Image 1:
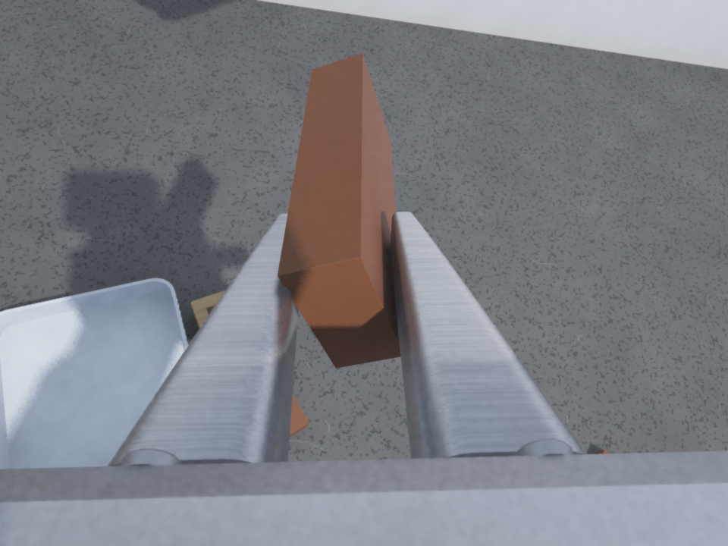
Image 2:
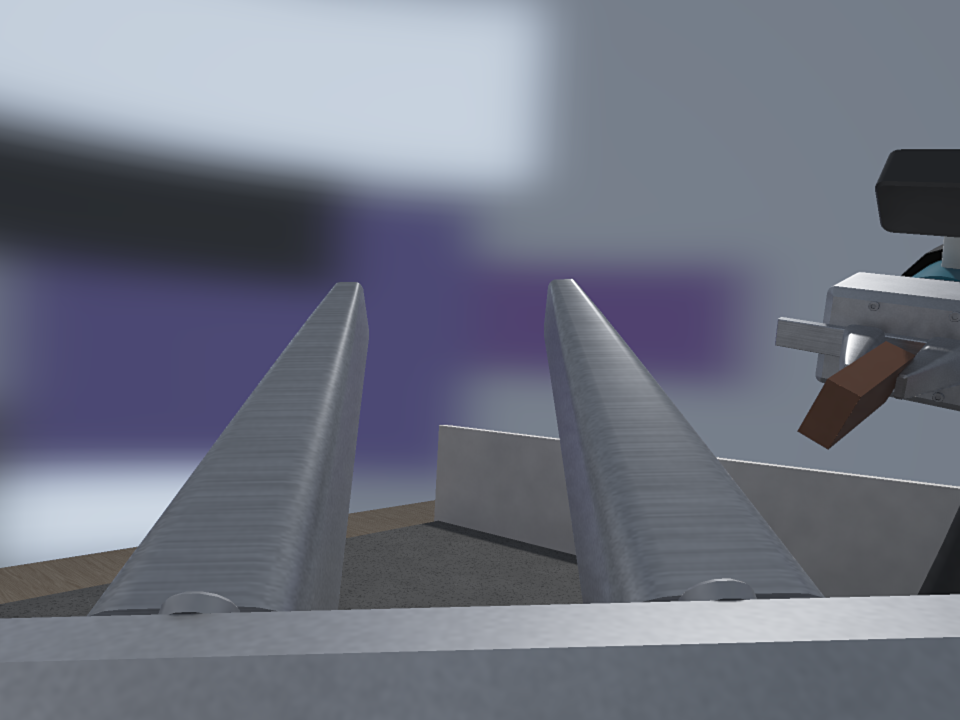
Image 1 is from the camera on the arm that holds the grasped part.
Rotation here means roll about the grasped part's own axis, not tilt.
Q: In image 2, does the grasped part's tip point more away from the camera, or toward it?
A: toward

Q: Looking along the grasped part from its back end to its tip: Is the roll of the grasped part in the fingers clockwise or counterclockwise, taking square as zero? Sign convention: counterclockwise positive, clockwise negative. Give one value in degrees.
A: 18

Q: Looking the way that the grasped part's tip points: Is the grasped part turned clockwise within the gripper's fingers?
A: no

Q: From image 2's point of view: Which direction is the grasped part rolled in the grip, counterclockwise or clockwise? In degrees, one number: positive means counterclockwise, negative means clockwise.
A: -18

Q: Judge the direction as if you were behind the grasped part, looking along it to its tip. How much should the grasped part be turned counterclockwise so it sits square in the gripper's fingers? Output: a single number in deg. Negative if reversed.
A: -18
